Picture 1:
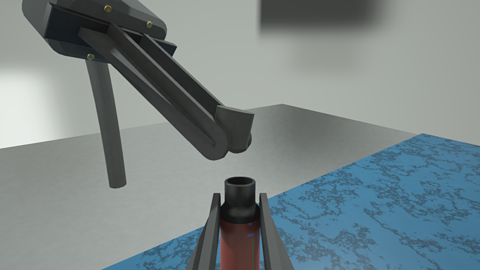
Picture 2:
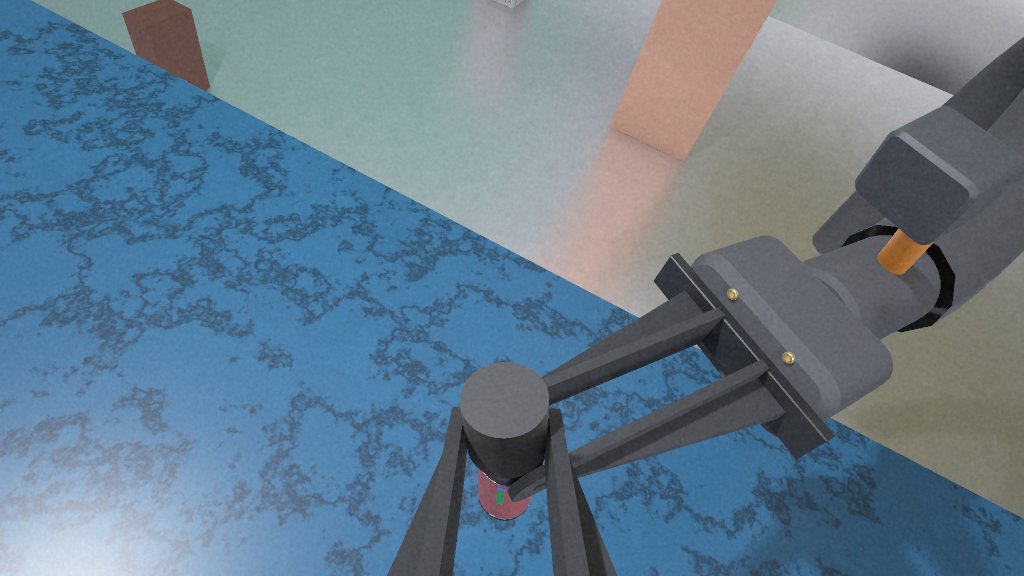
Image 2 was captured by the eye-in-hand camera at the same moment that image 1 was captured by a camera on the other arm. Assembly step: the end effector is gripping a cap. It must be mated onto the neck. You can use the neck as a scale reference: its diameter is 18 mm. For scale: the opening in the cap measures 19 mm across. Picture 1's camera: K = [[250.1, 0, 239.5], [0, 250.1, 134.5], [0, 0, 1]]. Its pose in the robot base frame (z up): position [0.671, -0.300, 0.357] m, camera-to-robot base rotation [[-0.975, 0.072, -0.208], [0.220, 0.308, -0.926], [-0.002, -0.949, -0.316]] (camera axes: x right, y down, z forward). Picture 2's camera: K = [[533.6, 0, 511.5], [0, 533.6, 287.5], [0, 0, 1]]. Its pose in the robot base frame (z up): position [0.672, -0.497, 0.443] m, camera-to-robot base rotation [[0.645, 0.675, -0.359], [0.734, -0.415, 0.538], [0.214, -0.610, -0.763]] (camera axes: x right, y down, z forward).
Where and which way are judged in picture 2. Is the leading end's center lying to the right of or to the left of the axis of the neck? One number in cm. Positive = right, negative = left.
-0.2
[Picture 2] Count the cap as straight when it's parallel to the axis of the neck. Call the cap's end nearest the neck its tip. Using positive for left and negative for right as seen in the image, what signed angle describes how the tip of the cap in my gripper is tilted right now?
-5°
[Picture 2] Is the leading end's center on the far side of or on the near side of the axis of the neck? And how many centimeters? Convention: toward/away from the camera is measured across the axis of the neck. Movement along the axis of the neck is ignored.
0.9 cm to the near side
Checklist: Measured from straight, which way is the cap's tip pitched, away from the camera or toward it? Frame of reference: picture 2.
The tip is pitched 11° toward the camera.
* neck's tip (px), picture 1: (239, 180)
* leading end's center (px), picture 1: (228, 144)
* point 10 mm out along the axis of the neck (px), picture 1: (239, 163)
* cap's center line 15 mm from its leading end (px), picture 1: (233, 119)
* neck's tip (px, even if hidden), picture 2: (513, 432)
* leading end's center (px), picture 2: (506, 440)
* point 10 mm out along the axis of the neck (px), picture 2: (515, 421)
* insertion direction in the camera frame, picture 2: [-0.05, 0.55, 0.83]
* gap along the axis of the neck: 2.0 cm
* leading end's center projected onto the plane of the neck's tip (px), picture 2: (504, 461)
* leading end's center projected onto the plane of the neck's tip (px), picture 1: (228, 177)
